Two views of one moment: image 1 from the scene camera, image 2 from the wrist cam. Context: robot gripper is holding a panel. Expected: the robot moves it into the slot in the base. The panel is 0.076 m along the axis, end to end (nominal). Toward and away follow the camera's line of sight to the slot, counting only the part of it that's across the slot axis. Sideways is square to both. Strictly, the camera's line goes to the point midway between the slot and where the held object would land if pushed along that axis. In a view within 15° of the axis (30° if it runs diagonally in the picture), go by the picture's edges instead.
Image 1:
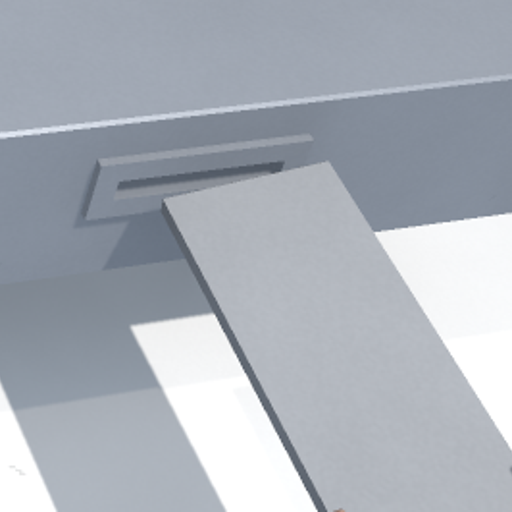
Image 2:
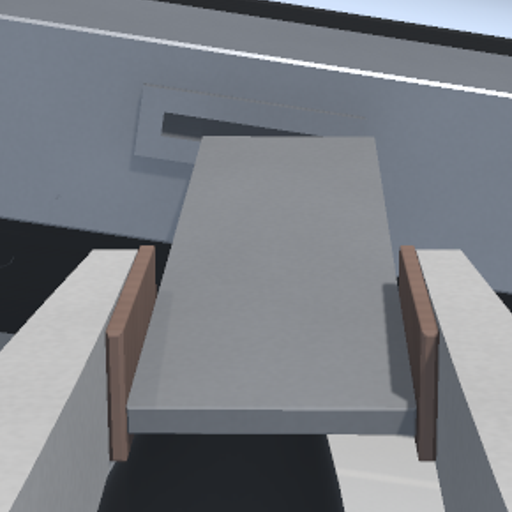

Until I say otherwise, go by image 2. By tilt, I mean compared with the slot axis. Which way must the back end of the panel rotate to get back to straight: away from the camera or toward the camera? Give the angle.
Toward the camera, 3°

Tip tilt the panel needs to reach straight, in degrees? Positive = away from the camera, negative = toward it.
+3°

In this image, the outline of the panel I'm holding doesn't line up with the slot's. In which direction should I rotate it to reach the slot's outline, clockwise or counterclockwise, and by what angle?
Clockwise, 9°.

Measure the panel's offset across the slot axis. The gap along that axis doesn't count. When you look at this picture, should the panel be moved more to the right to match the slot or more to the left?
left

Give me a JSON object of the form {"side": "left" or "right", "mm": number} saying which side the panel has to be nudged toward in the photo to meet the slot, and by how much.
{"side": "left", "mm": 5.9}
